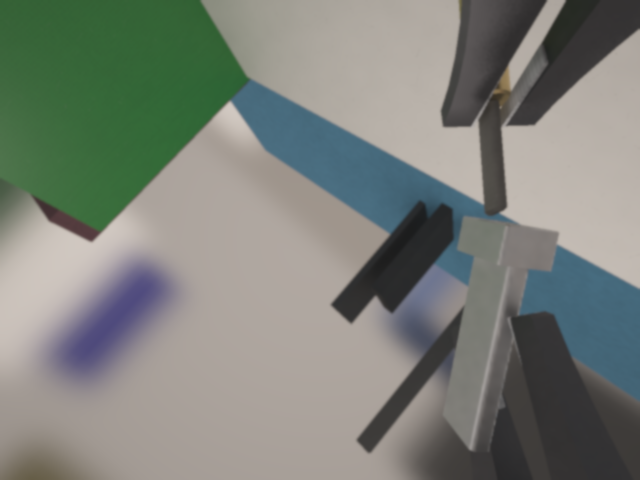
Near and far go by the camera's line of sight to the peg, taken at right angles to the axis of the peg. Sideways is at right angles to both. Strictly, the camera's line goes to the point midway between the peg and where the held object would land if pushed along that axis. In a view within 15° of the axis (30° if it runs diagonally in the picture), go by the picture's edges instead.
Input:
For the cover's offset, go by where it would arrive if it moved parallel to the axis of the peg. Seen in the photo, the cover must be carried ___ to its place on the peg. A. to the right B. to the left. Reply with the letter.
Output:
B
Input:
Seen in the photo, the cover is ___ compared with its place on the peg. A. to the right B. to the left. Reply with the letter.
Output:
A
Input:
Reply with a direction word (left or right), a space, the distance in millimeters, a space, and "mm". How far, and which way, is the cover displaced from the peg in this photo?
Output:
right 2.3 mm
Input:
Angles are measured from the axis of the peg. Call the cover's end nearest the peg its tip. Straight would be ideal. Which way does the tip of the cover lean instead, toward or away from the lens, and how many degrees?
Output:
Toward the lens, 10.6°
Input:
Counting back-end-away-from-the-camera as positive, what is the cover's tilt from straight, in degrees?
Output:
10.6 degrees
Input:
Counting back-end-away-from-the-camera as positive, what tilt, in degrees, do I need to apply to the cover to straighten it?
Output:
-10.6 degrees
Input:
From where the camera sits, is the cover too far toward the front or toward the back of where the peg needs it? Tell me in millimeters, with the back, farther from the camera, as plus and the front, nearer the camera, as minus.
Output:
-4.2 mm
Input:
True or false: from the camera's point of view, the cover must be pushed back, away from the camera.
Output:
True
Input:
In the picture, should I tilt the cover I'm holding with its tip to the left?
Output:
Yes
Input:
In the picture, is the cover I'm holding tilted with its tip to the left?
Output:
No
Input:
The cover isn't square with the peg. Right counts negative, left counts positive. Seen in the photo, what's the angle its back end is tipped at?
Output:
14.4°
